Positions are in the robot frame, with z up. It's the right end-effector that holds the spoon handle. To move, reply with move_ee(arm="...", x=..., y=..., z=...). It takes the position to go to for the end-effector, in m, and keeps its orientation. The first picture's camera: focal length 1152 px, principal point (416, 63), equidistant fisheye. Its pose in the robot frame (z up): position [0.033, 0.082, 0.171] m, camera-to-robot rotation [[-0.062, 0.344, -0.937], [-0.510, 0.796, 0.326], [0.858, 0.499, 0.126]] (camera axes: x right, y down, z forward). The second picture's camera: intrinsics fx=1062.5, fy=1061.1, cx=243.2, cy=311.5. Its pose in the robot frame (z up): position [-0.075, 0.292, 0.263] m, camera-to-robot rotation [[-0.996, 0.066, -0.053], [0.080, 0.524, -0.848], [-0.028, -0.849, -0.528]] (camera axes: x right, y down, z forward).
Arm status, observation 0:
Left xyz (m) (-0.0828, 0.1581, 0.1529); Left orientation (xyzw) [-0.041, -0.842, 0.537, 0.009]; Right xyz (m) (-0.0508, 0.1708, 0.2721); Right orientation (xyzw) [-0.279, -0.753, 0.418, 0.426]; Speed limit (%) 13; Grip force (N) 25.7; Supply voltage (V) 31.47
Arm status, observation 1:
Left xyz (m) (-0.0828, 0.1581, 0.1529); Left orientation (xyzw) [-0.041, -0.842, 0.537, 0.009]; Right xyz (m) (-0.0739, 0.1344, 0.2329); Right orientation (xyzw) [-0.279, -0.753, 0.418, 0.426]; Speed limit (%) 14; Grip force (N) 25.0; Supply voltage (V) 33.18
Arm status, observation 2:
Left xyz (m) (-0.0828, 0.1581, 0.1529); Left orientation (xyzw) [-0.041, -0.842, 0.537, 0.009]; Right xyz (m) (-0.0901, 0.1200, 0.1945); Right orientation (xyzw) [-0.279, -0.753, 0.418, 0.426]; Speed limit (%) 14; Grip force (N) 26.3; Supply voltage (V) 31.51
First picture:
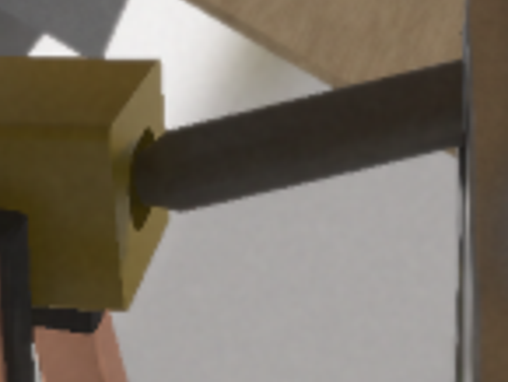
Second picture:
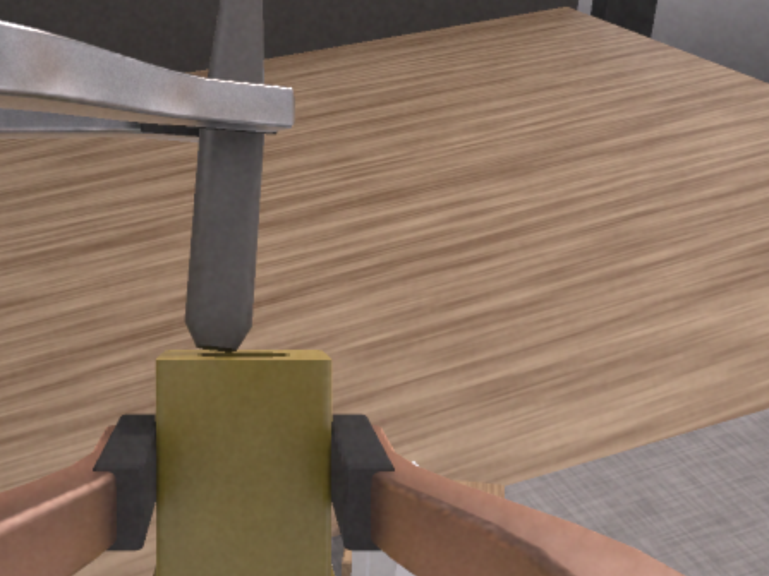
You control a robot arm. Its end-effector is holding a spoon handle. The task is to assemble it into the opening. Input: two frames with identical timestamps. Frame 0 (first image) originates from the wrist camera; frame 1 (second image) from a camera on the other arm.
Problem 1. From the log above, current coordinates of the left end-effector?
(-0.0828, 0.1581, 0.1529)
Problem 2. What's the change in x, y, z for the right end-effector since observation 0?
(-0.0393, -0.0508, -0.0776)
